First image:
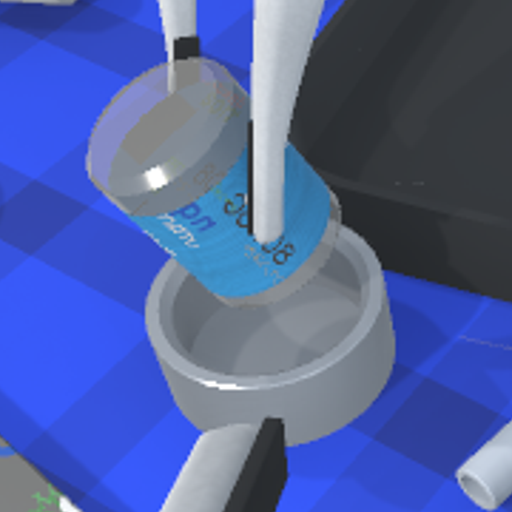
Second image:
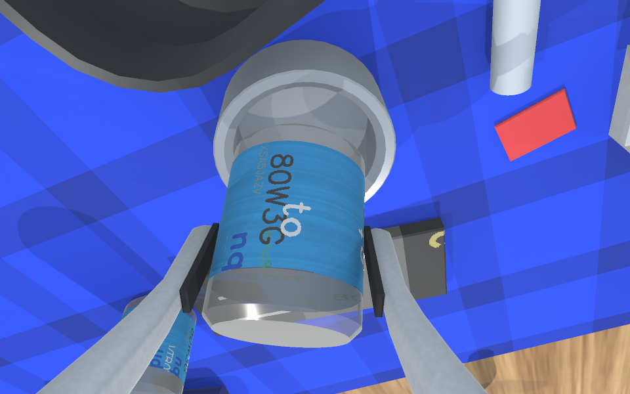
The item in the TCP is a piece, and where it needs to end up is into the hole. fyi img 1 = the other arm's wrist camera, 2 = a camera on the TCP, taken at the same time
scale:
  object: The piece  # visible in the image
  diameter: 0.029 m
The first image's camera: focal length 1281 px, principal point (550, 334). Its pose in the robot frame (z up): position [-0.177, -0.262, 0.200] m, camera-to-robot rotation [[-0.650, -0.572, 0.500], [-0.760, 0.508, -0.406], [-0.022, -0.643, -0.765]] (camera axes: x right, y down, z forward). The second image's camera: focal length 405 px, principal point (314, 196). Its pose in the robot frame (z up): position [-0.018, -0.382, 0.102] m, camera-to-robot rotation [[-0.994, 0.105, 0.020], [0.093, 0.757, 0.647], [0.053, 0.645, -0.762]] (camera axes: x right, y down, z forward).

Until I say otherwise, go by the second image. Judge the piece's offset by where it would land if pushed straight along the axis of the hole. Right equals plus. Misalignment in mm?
-1 mm

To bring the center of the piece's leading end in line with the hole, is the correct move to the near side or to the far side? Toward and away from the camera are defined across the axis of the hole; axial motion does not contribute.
Far side

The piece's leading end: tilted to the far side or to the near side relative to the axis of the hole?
Near side

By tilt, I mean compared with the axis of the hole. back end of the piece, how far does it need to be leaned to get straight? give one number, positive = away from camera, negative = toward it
-21°
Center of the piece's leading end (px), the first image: (278, 248)
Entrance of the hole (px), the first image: (265, 294)
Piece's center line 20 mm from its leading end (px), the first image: (216, 184)
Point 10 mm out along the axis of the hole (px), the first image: (254, 258)
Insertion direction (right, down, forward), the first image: [0.02, 0.64, 0.77]
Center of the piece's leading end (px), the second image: (300, 159)
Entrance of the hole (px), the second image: (305, 158)
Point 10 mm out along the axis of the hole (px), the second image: (307, 182)
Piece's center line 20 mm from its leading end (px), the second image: (291, 241)
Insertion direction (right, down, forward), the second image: [-0.05, -0.64, 0.76]
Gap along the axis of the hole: 8 mm
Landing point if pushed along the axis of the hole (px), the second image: (299, 139)
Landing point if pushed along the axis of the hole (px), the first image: (286, 277)
